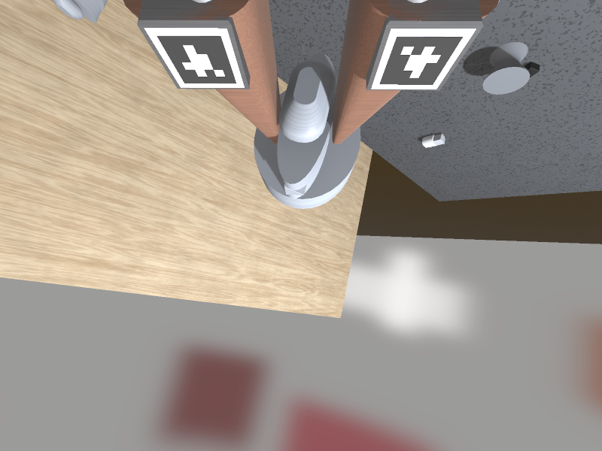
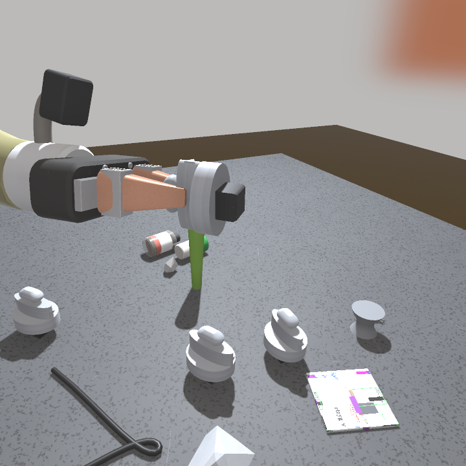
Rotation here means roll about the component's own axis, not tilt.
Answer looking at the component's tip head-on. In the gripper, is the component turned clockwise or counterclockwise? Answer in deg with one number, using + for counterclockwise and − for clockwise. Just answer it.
12
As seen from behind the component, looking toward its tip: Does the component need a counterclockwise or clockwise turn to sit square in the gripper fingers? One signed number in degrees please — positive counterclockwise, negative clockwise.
12
